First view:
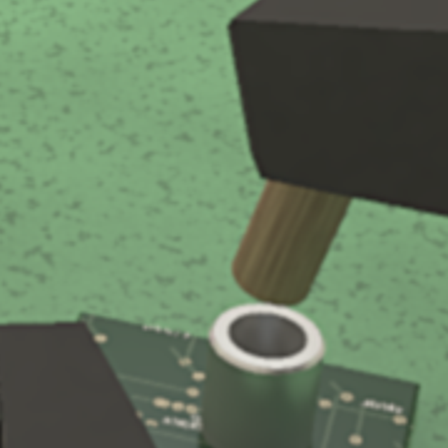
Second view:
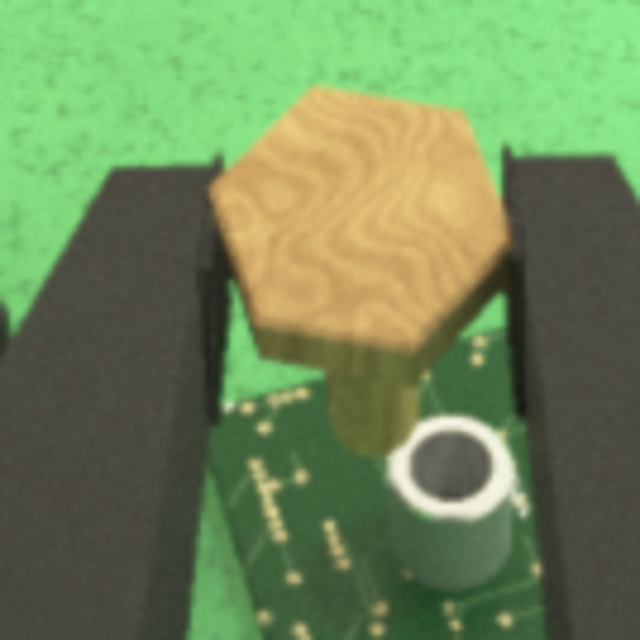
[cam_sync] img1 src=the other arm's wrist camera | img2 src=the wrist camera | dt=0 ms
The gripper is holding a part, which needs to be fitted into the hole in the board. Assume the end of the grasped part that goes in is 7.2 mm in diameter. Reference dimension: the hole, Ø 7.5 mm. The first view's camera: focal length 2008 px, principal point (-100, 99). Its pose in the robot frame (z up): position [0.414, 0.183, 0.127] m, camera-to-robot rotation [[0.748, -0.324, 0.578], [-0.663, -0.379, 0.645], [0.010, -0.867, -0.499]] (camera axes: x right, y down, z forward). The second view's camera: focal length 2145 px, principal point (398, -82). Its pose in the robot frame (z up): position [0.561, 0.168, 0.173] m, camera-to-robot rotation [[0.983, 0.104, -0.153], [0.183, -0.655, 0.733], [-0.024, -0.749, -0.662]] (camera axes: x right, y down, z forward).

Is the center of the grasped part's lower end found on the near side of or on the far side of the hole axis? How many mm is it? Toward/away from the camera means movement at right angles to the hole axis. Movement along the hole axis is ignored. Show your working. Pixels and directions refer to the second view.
The second view: bottom at (374, 414), hole at (450, 465)
The first view: bottom at (270, 277), hole at (267, 335)
Let g be the gap along the axis, d the offset away from the second view's camera, and s the offset to the right in the second view
s ≈ -6.3 mm
In the second view it looks 4.1 mm out along the axis: 0.56 g + 0.83 d + 0.02 s = 4.1
In the first view it looks 5.0 mm out along the axis: 0.81 g + 0.23 d + 0.54 s = 5.0
Solving: g = 11.0 mm, d = -2.4 mm
Answer: near side, 2.4 mm

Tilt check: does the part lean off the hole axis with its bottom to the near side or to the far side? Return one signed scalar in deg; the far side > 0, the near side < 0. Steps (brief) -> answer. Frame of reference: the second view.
Bottom at (374, 414)
30 mm back along its center line: (364, 257)
If it were straight, that would be at (361, 171)
The difference has a component of 77.5 px to the near side
At about 10.58 px/mm, that's 77.5 / 10.58 = 7.3 mm
Its upper end leans asin(7.3 / 30) = 14° that way, so its bottom points to the far side
Answer: 14

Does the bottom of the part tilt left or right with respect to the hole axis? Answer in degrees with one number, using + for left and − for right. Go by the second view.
0

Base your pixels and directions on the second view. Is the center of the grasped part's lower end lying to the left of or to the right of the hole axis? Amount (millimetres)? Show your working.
Bottom at (374, 414), hole at (450, 465)
Gap along the axis ≈ 11.0 mm
Pushed straight in, it lands at (378, 490)
Its miss has a component of 72.9 px left
Scale that way ≈ 11.61 px/mm
Offset = 72.9 / 11.61 = 6.3 mm
Answer: left, 6.3 mm
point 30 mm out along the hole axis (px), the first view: (302, 55)
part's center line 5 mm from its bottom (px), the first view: (288, 237)
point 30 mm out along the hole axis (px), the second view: (447, 242)
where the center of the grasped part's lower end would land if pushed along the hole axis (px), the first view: (257, 377)
